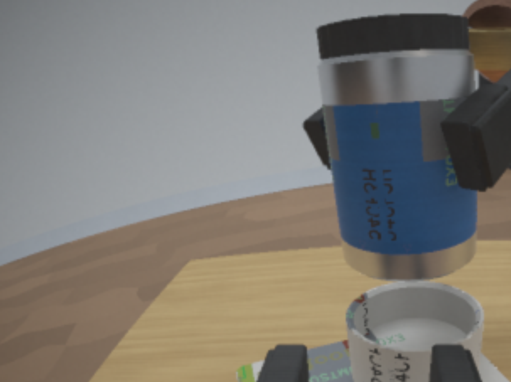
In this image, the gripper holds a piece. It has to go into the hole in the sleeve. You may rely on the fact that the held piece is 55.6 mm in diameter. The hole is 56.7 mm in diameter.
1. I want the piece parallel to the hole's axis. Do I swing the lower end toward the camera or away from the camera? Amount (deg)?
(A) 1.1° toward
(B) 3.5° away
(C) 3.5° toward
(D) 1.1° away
C
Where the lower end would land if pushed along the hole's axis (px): [411, 313]

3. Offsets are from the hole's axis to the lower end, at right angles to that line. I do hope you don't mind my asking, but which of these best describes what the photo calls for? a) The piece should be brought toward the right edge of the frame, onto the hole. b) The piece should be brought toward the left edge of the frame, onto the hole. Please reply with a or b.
a

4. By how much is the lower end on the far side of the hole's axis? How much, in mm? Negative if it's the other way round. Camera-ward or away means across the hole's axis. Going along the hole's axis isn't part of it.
-2.3
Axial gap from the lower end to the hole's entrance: 30.2 mm
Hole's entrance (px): [414, 310]
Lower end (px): [409, 251]
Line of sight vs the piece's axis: 64.3°

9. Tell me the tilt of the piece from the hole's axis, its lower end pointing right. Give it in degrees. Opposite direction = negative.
1.4
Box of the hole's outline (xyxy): [353, 283, 476, 345]
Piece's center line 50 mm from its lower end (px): [401, 134]
